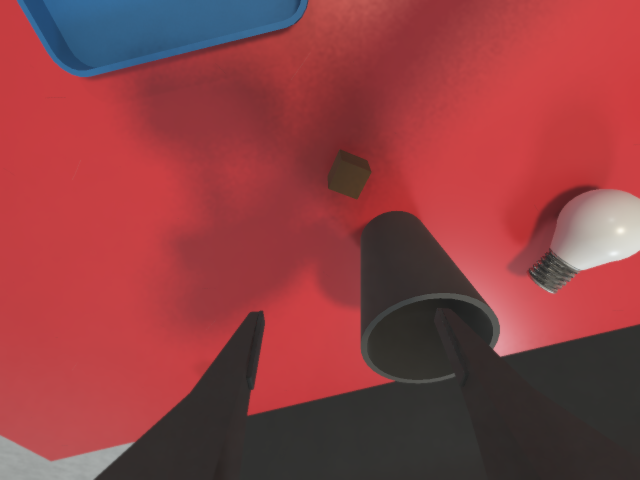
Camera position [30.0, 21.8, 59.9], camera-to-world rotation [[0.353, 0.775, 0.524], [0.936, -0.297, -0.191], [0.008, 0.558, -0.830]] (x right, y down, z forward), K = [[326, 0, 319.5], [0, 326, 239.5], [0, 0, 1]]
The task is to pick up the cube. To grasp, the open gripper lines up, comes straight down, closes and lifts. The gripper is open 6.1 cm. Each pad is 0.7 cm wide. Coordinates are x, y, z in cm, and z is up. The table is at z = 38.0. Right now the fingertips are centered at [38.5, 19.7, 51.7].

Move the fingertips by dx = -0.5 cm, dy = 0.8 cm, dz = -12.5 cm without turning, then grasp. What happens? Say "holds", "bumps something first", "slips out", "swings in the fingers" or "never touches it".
holds
